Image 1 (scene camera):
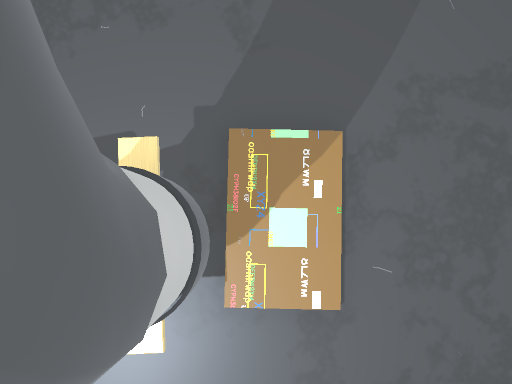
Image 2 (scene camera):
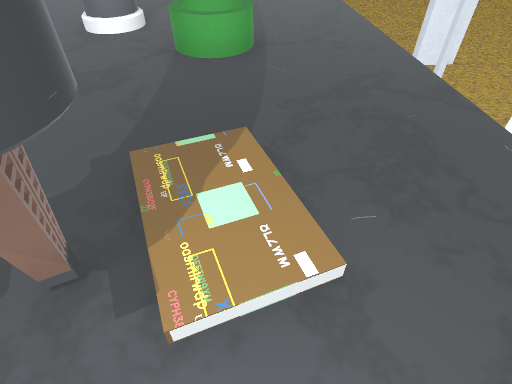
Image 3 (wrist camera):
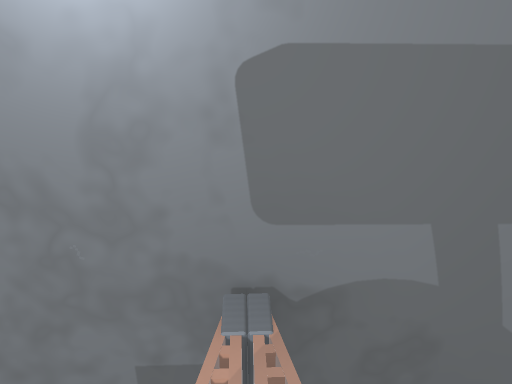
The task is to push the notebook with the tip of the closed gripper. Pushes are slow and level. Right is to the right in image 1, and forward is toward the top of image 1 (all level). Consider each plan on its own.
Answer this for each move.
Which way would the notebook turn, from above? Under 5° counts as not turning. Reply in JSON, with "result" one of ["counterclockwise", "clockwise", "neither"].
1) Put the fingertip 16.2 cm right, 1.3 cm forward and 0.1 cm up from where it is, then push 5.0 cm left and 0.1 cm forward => {"result": "neither"}
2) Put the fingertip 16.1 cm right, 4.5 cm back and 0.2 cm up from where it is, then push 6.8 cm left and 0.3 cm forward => {"result": "clockwise"}
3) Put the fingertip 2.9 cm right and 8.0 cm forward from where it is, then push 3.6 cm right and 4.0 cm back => {"result": "clockwise"}
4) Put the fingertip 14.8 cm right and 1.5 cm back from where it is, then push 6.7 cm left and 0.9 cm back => {"result": "clockwise"}
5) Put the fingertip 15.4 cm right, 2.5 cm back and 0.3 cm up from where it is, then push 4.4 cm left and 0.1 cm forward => {"result": "clockwise"}
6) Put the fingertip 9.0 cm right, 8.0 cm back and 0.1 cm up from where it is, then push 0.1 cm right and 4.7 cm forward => {"result": "neither"}
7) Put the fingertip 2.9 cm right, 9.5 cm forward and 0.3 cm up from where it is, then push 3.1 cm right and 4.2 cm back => {"result": "clockwise"}
